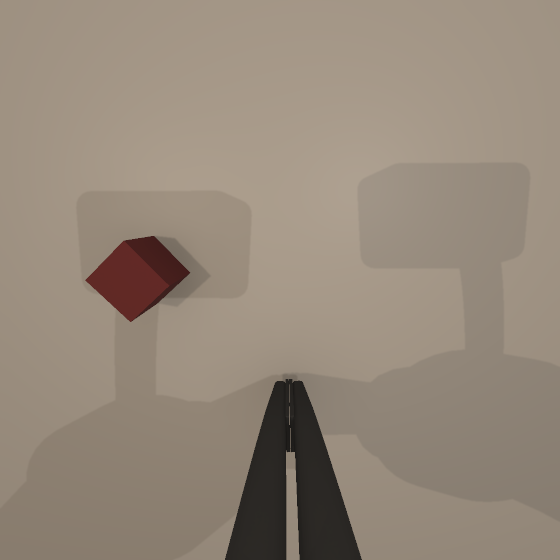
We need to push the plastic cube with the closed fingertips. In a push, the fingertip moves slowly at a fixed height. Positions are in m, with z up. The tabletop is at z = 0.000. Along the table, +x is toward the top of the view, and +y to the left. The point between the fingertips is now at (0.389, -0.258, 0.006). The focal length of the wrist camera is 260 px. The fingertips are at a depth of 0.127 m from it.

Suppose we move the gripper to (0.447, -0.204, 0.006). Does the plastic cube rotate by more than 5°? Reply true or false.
true

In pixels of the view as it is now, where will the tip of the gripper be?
(167, 278)

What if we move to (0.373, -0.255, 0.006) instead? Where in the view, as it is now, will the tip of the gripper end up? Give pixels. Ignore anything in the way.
(282, 420)
